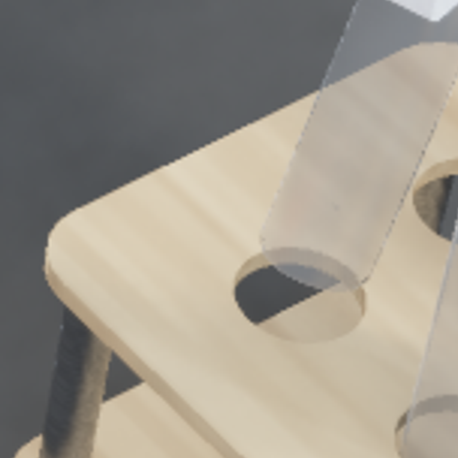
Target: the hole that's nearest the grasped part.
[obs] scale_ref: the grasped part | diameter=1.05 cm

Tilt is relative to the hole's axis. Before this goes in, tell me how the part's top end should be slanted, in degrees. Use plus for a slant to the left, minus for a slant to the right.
+9°
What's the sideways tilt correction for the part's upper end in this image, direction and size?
Left, 9°
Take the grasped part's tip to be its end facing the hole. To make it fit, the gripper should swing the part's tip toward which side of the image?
Right
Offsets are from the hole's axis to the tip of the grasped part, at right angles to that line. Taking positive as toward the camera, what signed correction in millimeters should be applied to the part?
-4.3 mm
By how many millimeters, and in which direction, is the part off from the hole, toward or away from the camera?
4.3 mm toward the camera
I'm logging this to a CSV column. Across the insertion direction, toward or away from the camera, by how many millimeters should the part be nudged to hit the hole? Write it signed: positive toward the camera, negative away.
-4.3
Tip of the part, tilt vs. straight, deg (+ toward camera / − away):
18°
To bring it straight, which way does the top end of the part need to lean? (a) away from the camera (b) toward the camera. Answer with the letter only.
b
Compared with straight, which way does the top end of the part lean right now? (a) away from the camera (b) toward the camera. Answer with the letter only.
a
